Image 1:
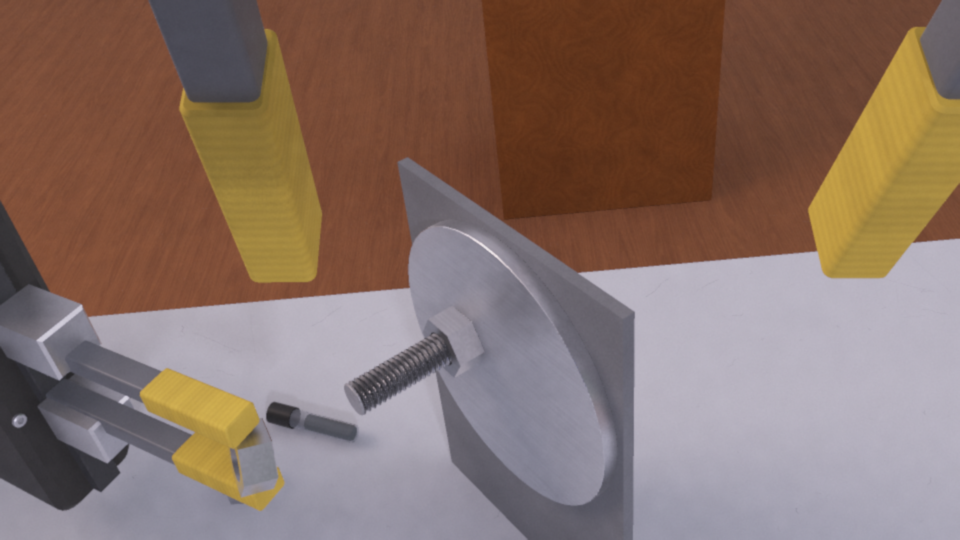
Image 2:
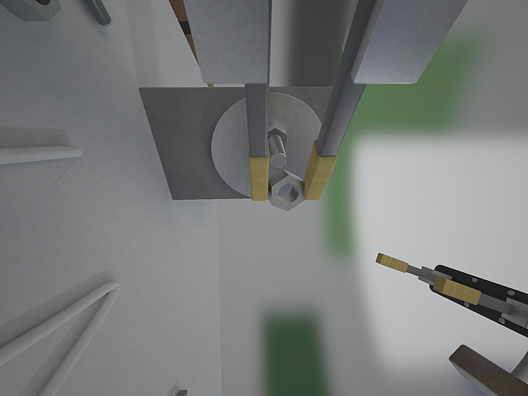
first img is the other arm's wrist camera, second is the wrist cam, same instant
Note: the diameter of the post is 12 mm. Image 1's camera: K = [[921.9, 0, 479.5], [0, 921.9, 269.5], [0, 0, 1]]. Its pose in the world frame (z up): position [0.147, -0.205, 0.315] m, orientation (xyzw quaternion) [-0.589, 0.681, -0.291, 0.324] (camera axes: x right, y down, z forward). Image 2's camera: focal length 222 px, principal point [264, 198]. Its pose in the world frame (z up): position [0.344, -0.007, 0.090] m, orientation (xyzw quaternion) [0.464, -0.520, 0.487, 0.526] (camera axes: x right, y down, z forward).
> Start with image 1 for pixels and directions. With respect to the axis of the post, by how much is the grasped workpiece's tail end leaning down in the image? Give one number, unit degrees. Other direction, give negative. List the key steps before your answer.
Leading end at [268, 453]
10 mm back along its center line: [235, 461]
If it were straight, that would be at [238, 470]
The difference has a component of 9.4 px up in the image
At about 3.36 px/mm, that's 9.4 / 3.36 = 2.8 mm
Its tail end leans asin(2.8 / 10) = 16° that way, so its leading end points down in the image
=> -16
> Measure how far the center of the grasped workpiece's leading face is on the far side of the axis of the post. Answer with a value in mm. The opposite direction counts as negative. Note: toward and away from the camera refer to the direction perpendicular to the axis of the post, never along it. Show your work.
Image 1: leading end at [268, 453], post at [353, 400]
Image 2: leading end at [282, 186], post at [278, 160]
Let g be the gap along the axis, d the offset away from image 1's camera, and s the offset downward in image 1
s ≈ 1.0 mm
In image 1 it looks 29.6 mm out along the axis: 0.97 g + 0.24 d = 29.6
In image 2 it looks 15.5 mm out along the axis: 0.47 g - 0.72 d + 0.51 s = 15.5
Solving: g = 30.7 mm, d = -0.8 mm
=> -0.8
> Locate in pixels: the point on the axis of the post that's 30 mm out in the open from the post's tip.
[268, 449]
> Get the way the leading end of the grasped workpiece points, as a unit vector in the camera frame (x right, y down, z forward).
[0.90, -0.17, 0.41]
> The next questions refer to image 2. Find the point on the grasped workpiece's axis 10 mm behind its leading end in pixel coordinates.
[288, 193]
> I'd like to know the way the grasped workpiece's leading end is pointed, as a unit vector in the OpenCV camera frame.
[-0.24, -0.42, 0.87]
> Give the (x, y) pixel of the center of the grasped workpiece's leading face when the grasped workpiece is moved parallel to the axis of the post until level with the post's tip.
[278, 162]
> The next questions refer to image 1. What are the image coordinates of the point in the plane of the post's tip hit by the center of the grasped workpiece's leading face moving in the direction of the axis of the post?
[355, 402]
